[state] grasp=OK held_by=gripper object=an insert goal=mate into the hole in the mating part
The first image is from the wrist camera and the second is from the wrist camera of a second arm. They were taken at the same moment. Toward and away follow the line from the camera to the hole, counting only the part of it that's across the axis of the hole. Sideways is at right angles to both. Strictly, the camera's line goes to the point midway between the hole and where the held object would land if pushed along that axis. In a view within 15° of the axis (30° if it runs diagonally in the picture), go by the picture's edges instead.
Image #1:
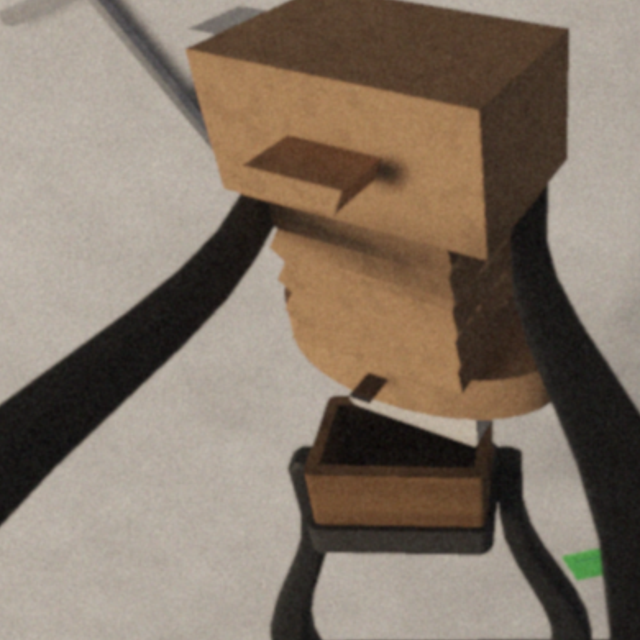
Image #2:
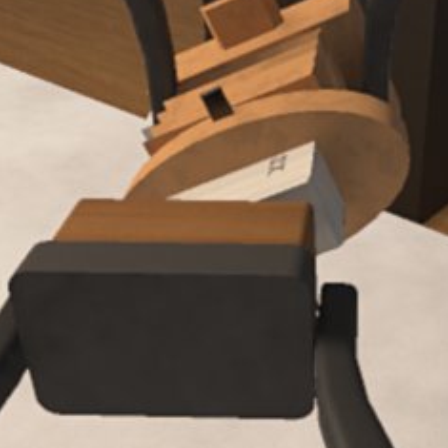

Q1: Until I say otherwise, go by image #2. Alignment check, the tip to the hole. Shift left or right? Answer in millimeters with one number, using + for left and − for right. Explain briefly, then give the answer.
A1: Tip at (246, 243), hole at (201, 259)
Gap along the axis ≈ 8.5 mm
Pushed straight in, it lands at (238, 269)
Its miss has a component of 38.7 px right
Scale that way ≈ 6.45 px/mm
Offset = 38.7 / 6.45 = 6.0 mm
=> 6.0
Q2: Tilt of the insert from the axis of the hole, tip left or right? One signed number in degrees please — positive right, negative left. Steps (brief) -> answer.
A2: Tip at (246, 243)
50 mm back along its center line: (273, 127)
If it were straight, that would be at (281, 129)
The difference has a component of 7.7 px left
At about 4.76 px/mm, that's 7.7 / 4.76 = 1.6 mm
Its rear end leans asin(1.6 / 50) = 2° that way, so its tip points right
=> 2
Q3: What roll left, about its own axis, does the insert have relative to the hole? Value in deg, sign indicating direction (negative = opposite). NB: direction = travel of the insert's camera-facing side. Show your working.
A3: Across its tip, its midline runs from (173, 270) to (322, 215)
Matched to the hole, that would run from (163, 243) to (330, 243)
So it's rolled about 22° left
=> 22
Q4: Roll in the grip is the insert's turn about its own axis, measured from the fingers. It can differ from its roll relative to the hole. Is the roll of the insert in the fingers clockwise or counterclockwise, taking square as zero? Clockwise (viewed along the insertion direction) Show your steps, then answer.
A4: Across its tip, its midline runs from (173, 270) to (322, 215)
Square in the fingers, that would run from (163, 243) to (330, 243)
So it's rolled about 22° clockwise
=> clockwise
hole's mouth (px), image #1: (403, 435)
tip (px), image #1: (430, 401)
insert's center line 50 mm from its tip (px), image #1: (405, 201)
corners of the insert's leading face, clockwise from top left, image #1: (390, 361), (504, 398), (475, 446), (355, 404)
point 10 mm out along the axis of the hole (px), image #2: (212, 229)
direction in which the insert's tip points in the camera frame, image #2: [0.00, 0.55, -0.84]
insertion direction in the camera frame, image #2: [-0.03, 0.54, -0.84]
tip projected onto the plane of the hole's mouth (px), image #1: (432, 429)
